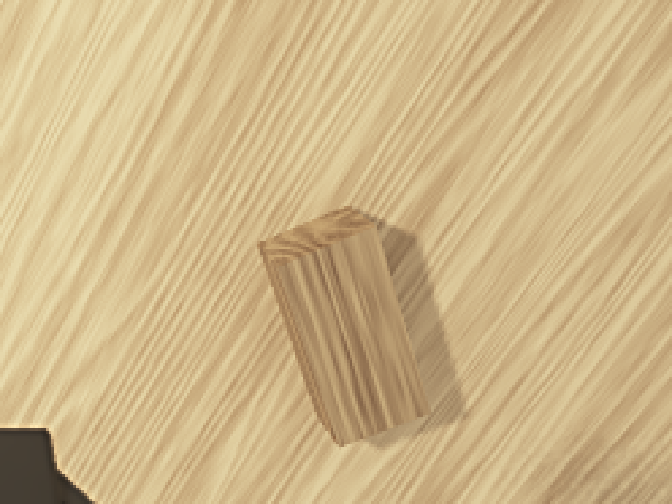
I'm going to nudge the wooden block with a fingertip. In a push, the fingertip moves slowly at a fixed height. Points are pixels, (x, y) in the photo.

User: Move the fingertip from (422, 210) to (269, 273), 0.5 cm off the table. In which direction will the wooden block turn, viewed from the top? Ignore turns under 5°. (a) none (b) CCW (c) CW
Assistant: b
